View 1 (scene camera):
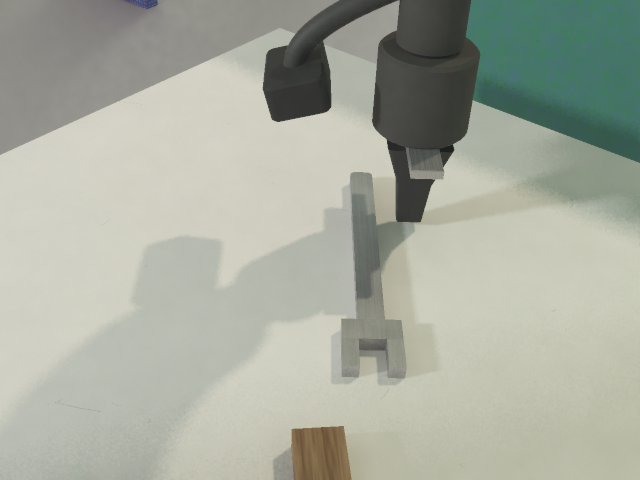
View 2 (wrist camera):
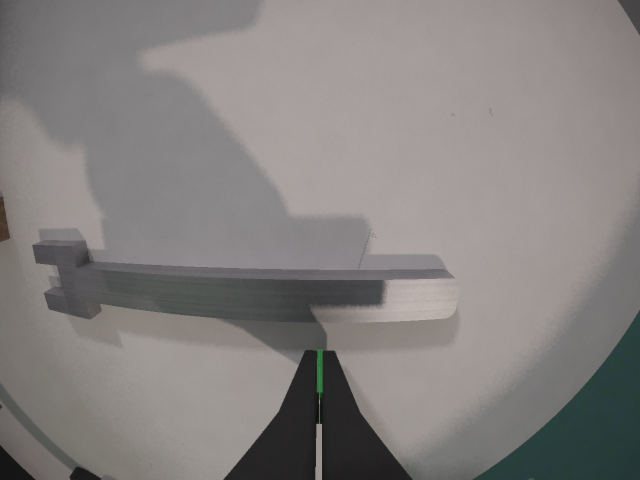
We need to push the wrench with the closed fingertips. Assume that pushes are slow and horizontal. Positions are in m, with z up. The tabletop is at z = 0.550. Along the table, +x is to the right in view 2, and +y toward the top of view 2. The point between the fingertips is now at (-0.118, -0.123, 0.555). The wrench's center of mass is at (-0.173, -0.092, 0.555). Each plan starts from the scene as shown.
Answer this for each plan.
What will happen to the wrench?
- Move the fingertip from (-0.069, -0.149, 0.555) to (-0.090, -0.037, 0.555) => It slides, and turns counterclockwise by about 30° (seen from above).
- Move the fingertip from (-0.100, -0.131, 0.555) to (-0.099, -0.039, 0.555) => It slides, and turns counterclockwise by about 30° (seen from above).
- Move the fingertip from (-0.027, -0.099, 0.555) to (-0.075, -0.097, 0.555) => It slides along with almost no turn.
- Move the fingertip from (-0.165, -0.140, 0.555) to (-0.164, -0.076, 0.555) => It slides, and turns counterclockwise by about 20° (seen from above).
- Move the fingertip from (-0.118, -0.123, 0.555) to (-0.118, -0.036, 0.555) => It slides, and turns counterclockwise by about 35° (seen from above).
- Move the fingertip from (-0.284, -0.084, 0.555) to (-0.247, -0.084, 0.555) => It slides along with almost no turn.
